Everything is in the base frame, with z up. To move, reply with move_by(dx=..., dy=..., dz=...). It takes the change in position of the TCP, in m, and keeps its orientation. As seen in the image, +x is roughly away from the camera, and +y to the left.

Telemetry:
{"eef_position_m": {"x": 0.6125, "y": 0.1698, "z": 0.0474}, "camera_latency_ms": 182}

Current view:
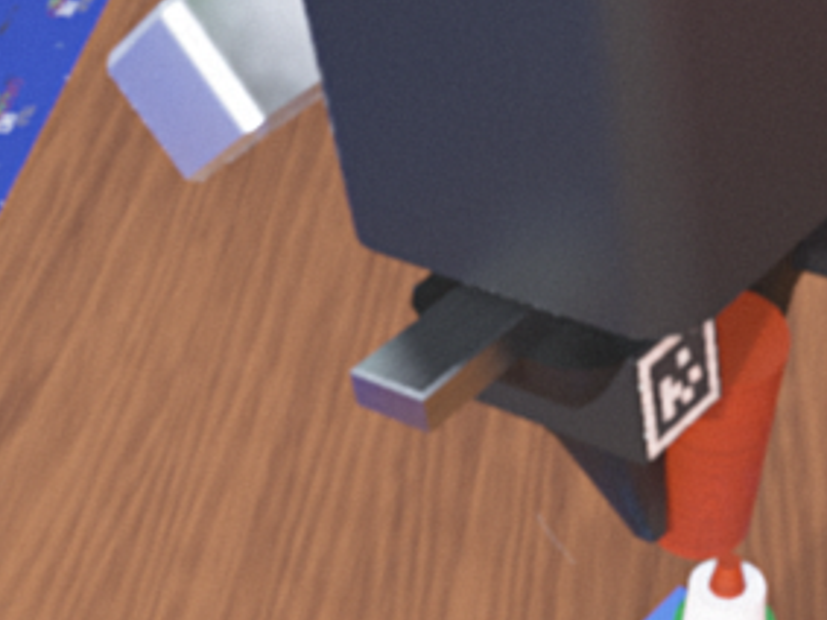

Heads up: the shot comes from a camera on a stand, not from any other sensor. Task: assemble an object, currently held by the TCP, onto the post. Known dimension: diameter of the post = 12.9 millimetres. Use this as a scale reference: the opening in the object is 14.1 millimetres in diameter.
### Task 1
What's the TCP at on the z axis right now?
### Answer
0.0474 m
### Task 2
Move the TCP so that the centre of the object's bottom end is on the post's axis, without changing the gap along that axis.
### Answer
move_by(dx=-0.0035, dy=-0.0055, dz=0.0000)
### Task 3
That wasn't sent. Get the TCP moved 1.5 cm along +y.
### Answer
move_by(dx=0.0000, dy=0.0150, dz=0.0000)
